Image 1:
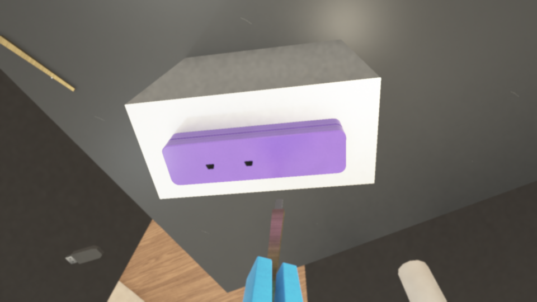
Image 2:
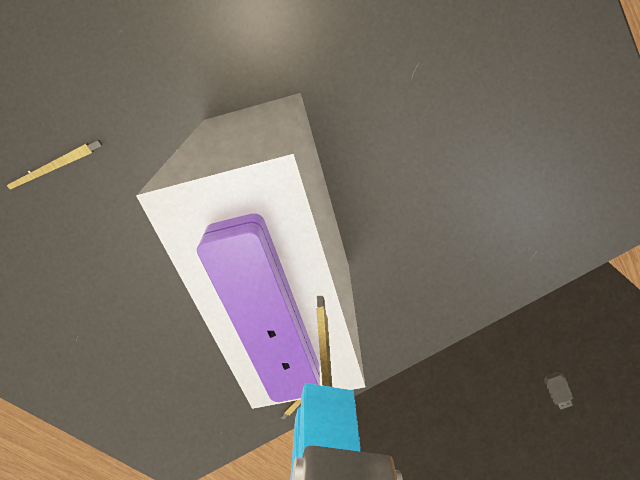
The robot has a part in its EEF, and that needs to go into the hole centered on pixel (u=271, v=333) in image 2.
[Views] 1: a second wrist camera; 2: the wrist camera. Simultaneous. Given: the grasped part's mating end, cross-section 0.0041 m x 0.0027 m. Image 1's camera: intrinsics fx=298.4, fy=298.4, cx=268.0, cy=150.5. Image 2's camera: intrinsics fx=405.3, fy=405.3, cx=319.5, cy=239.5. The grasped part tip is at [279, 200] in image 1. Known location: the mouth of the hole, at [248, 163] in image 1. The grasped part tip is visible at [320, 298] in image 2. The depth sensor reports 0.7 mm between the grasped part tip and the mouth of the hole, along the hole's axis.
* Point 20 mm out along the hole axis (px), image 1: [244, 186]
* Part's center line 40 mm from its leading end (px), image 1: [273, 260]
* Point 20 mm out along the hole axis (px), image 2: [267, 370]
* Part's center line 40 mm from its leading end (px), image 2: [327, 383]
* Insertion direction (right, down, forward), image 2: [-0.02, -0.51, 0.86]
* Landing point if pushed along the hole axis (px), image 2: [320, 297]
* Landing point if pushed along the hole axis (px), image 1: [279, 200]
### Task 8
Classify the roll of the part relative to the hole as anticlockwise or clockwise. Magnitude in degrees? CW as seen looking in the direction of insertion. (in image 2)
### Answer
Unclear from this view: probably between 24° clockwise and 6° anticlockwise. I'd look again from closer, or from another side.
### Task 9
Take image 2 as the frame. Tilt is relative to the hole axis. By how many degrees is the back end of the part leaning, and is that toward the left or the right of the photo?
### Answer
2°, toward the right.
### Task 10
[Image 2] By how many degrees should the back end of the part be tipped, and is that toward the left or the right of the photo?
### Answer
2°, toward the left.
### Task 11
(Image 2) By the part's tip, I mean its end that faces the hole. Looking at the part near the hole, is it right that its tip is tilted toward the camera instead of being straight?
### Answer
Yes
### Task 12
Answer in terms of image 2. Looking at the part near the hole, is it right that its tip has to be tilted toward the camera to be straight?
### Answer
No
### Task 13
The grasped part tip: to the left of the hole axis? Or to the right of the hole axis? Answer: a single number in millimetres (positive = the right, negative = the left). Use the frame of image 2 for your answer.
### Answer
19.6
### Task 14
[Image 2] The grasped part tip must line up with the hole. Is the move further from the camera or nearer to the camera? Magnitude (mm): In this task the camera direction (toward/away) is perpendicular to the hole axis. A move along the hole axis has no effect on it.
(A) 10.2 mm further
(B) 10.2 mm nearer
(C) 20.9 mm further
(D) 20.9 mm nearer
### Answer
C
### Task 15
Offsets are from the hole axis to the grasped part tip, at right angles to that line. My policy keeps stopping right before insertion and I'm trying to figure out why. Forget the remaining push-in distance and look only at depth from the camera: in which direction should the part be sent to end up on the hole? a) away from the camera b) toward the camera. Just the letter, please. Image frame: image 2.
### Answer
a
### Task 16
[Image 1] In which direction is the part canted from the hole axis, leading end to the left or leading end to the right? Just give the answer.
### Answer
Right
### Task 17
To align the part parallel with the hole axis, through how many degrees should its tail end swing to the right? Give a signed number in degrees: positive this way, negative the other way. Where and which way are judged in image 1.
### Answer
4
